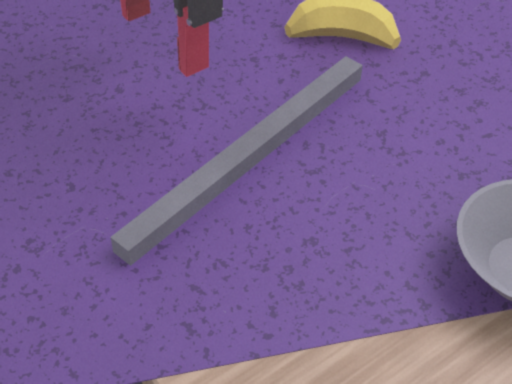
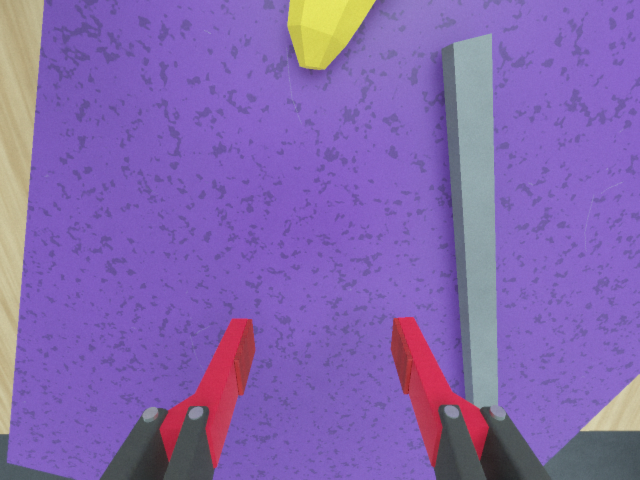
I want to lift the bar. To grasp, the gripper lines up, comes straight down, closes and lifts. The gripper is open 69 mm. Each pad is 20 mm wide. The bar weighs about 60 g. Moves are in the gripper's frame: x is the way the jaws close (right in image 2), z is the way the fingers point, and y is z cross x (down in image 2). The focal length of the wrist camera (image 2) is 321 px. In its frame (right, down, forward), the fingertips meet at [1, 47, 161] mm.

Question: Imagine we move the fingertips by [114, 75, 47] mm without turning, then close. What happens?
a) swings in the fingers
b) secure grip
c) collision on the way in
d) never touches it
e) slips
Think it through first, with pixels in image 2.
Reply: Open fingertips: [433, 376] and [529, 375]
Their height above the table: 5 mm
Way in: clear.
The fingers overlap it by 10 mm from their tips.
Width at the pads: 20 mm
Once gripped, the pads press on it head-on.
Weight: about 60 g
Center of mass: [475, 273], 87 mm horizontally from the middle of where it's gripped
The pads can hold that.
Answer: b
